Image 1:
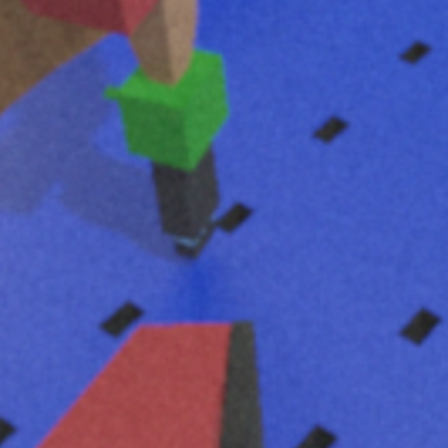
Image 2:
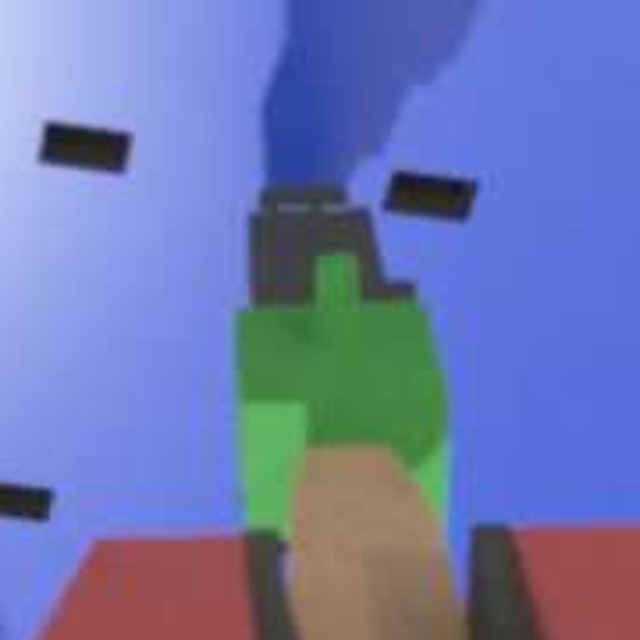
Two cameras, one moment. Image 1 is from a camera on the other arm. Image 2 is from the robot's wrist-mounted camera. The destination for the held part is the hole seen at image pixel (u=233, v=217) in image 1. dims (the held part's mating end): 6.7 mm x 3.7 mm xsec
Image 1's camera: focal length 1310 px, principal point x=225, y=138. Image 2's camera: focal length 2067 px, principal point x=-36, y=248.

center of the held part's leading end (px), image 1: x=195, y=243
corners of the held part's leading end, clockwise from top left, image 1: x=195, y=225, x=216, y=232, x=196, y=261, x=175, y=255
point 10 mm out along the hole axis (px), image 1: x=233, y=174
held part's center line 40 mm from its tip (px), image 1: x=164, y=43
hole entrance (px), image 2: x=430, y=196
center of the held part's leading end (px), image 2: x=301, y=206
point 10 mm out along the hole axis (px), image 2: x=451, y=269
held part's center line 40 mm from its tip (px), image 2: x=354, y=524
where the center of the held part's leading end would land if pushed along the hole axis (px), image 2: x=297, y=185
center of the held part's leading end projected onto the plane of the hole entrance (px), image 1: x=196, y=256
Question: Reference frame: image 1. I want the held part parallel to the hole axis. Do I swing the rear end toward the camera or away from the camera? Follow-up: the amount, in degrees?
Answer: toward, 1 degree
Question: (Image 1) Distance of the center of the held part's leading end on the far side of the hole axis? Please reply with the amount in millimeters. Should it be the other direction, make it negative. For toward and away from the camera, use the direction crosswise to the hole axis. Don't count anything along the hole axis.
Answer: -8.3
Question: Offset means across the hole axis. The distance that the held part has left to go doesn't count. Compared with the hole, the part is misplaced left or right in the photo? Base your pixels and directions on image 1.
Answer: Left
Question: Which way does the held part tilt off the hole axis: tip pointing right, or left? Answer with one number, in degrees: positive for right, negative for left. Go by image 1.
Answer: 5
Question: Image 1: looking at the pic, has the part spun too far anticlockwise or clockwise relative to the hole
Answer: anticlockwise
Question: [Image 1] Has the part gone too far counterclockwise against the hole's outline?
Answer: Yes
